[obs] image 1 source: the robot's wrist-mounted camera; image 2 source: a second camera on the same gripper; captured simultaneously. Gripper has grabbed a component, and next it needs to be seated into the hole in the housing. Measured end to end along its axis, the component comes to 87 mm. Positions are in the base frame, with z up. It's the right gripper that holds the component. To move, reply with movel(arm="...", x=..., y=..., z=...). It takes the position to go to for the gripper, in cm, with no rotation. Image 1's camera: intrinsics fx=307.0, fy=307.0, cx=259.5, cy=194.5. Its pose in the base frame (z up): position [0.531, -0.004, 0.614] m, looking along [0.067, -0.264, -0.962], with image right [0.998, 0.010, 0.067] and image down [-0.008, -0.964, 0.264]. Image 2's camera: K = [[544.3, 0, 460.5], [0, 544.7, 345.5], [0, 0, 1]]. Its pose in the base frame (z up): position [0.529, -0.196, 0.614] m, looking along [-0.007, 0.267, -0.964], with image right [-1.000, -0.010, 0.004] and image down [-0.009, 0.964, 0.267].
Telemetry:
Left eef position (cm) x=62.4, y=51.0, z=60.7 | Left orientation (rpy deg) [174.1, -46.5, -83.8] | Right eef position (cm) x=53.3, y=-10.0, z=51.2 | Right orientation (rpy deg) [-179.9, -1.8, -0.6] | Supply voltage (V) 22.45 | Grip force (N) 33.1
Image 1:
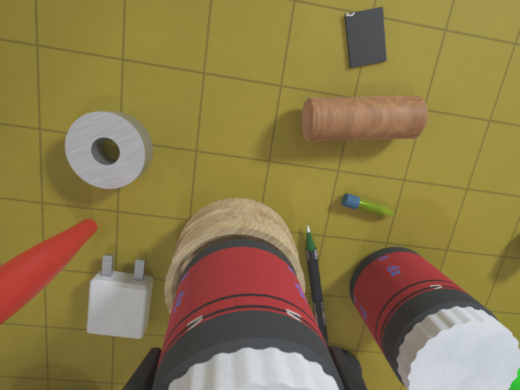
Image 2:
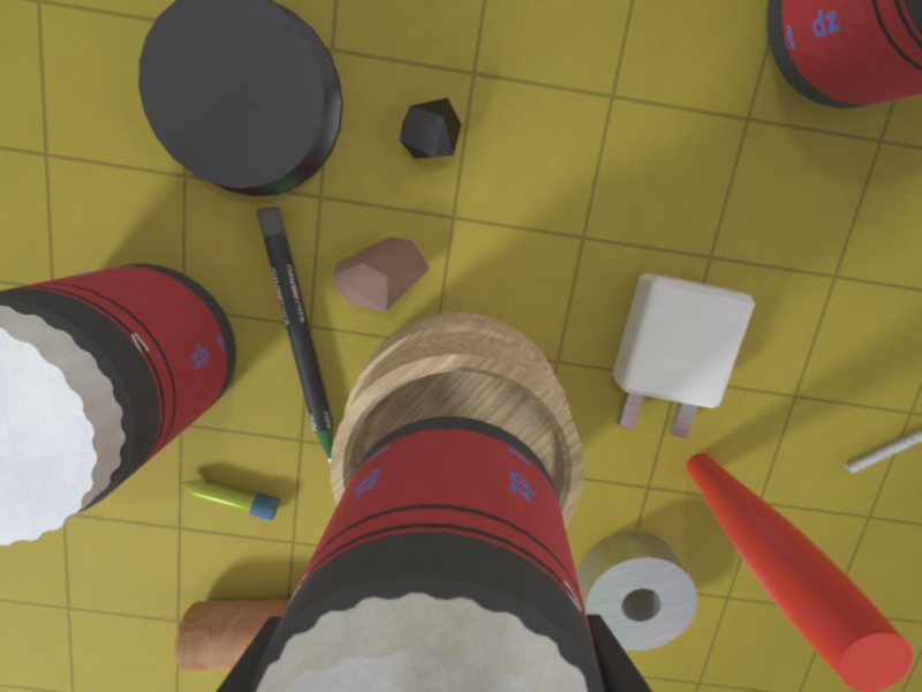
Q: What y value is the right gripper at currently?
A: -10.0

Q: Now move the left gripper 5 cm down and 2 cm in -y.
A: movel(arm="left", x=62.4, y=49.0, z=55.7)

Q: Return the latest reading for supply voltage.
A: 22.45 V
